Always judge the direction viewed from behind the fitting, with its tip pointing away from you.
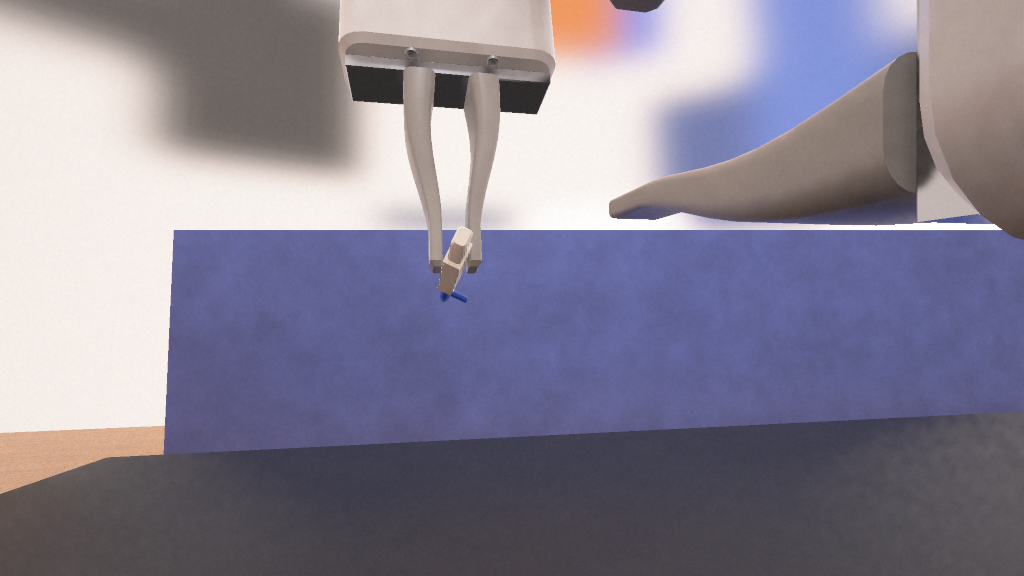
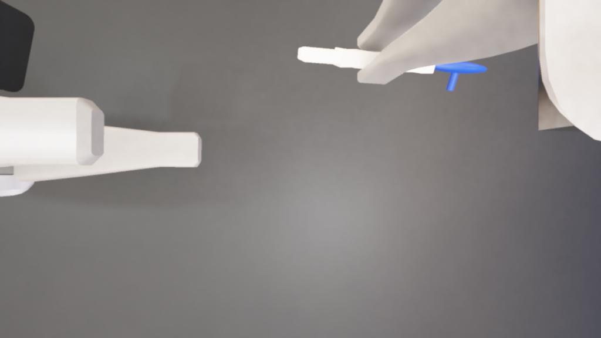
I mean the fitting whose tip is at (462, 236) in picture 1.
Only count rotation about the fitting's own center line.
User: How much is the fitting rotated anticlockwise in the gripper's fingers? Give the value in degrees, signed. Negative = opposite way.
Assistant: +26.5
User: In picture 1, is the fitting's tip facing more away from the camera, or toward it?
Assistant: toward
